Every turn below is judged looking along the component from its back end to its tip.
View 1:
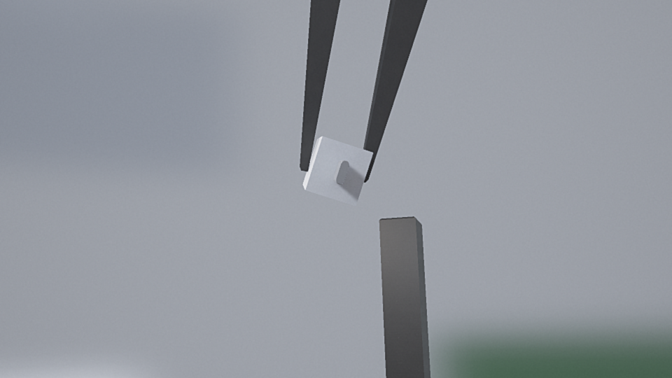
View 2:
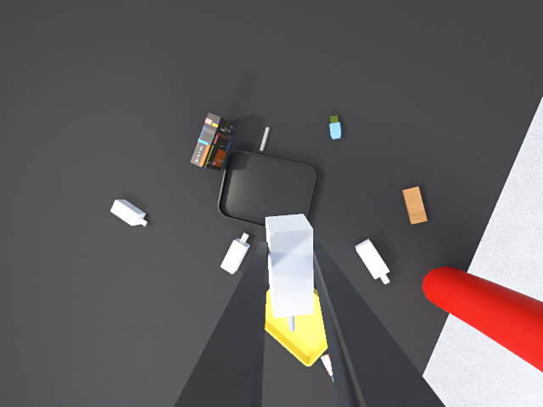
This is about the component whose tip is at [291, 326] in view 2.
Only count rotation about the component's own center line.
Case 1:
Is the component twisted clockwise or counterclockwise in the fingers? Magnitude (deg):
7° counterclockwise
